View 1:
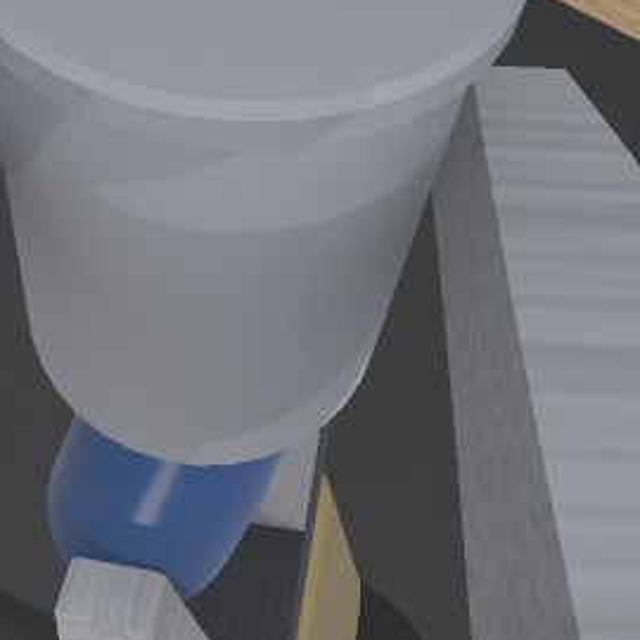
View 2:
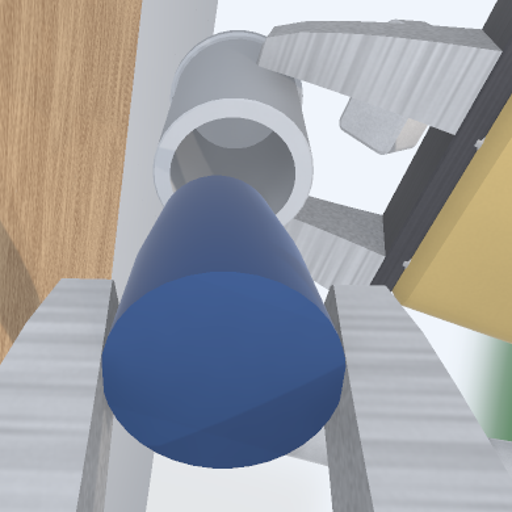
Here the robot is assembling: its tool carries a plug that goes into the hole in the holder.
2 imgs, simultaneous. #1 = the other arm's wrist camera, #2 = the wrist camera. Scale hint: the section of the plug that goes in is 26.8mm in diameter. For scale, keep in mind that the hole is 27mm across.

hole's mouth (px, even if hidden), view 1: [202, 291]
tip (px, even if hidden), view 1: [215, 359]
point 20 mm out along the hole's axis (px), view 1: [194, 382]
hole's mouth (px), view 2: [231, 177]
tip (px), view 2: [215, 230]
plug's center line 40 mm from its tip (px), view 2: [221, 356]
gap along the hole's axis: 18 mm
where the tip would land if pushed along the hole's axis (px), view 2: [219, 184]
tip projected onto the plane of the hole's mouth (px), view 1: [225, 274]

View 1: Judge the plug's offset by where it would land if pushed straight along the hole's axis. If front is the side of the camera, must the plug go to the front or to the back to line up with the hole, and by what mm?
To the front, 2 mm.

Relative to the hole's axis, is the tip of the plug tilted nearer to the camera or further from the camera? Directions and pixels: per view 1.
further

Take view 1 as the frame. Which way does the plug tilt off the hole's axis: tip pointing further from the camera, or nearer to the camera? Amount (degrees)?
further, 2°

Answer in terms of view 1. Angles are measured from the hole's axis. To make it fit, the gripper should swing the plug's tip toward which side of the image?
Left
